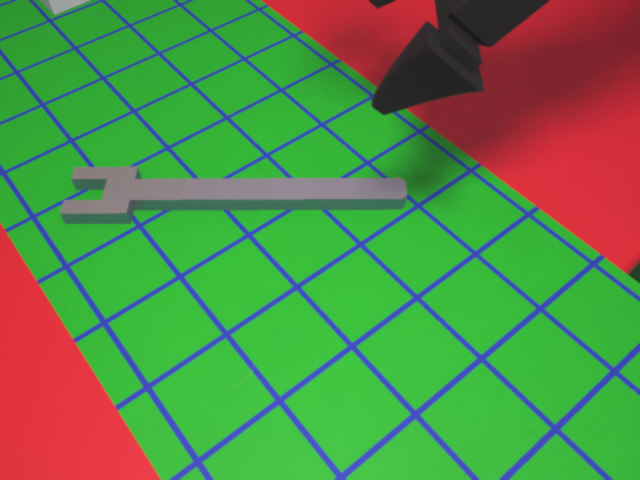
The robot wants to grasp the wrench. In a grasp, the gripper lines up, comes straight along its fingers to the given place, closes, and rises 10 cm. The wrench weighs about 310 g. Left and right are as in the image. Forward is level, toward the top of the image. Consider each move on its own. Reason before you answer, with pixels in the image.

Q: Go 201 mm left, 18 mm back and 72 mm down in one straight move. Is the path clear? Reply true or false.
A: Path of the gripper's tip: (375, 50) to (7, 181)
Height above the table: 106 mm to 34 mm
Nothing is in the way.
Answer: true

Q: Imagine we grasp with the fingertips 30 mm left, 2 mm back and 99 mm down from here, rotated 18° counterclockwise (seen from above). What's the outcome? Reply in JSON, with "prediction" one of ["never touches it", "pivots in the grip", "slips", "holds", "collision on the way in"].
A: Open fingertips: (297, 148) and (332, 239)
Their height above the table: 6 mm
Way in: clear.
The fingers overlap it by 7 mm from their tips.
Width at the pads: 20 mm
Once gripped, the pads press on it about 20° from head-on.
Weight: about 310 g
Center of mass: (222, 194)
That's more twist than the pads can resist.
Answer: {"prediction": "pivots in the grip"}

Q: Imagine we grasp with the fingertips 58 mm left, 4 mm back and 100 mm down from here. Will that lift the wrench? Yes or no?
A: Open fingertips: (263, 245) and (274, 149)
Their height above the table: 6 mm
Way in: clear.
The fingers overlap it by 8 mm from their tips.
Width at the pads: 16 mm
Once gripped, the pads press on it head-on.
Weight: about 310 g
Center of mass: (222, 194)
The pads can hold that.
Answer: Yes

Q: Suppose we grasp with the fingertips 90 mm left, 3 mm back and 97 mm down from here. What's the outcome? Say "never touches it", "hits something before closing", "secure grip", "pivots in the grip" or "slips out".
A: Open fingertips: (206, 241) and (224, 146)
Their height above the table: 8 mm
Way in: clear.
The fingers overlap it by 5 mm from their tips.
Width at the pads: 17 mm
Once gripped, the pads press on it head-on.
Weight: about 310 g
Center of mass: (222, 194)
The pads can hold that.
Answer: secure grip

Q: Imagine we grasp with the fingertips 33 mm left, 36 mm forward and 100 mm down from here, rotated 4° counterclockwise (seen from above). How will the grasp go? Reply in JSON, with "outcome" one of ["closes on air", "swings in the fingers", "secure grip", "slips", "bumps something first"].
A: Open fingertips: (308, 108) and (312, 193)
Their height above the table: 6 mm
Way in: a finger hits the wrench at (326, 193).
Answer: {"outcome": "bumps something first"}

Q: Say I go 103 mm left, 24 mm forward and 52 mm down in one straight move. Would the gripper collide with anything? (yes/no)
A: Path of the gripper's tip: (375, 50) to (186, 103)
Height above the table: 106 mm to 54 mm
Nothing is in the way.
Answer: no
